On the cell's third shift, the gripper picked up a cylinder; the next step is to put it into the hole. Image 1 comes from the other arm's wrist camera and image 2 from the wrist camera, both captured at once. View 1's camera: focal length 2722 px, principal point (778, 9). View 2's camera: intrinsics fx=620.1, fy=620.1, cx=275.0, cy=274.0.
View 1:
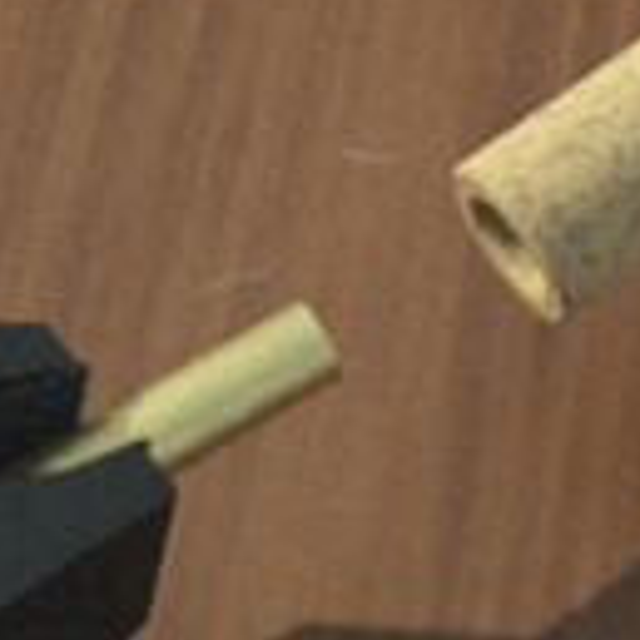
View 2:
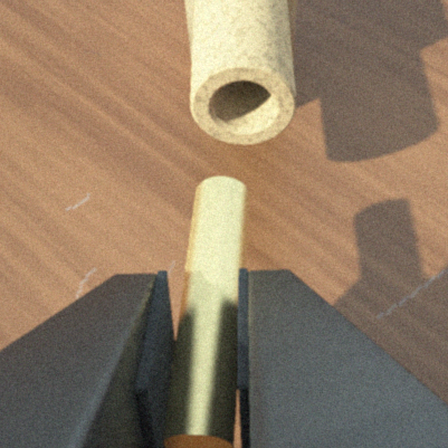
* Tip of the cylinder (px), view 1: (319, 340)
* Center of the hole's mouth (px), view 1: (507, 247)
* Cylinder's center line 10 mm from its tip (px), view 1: (208, 404)
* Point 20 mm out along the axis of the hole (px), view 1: (304, 391)
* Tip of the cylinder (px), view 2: (223, 195)
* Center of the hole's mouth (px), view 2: (243, 108)
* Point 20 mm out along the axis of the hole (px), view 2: (246, 216)
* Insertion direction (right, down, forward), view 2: [-0.04, -0.84, 0.54]
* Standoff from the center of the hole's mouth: 16.6 mm
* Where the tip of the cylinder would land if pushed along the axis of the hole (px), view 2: (223, 107)
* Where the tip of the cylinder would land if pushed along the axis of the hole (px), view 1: (485, 223)

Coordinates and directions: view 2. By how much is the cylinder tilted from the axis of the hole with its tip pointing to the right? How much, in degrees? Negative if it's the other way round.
4

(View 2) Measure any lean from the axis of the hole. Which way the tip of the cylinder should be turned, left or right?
It should be turned to the left.

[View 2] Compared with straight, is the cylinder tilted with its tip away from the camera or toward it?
It's tilted with its tip away from the camera.
